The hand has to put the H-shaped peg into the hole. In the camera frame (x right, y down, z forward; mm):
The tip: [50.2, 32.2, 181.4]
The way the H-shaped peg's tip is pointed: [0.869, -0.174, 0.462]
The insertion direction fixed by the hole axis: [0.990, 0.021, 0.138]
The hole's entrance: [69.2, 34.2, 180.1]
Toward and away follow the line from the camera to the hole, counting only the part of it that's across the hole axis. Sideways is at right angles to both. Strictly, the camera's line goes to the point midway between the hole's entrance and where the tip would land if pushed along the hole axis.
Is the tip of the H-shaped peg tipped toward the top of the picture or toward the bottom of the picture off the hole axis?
Up
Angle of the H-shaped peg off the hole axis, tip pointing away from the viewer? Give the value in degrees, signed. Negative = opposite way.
17.9
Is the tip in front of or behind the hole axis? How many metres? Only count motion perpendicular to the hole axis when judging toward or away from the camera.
0.004 m behind
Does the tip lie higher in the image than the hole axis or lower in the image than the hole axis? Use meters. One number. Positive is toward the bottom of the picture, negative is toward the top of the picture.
-0.002
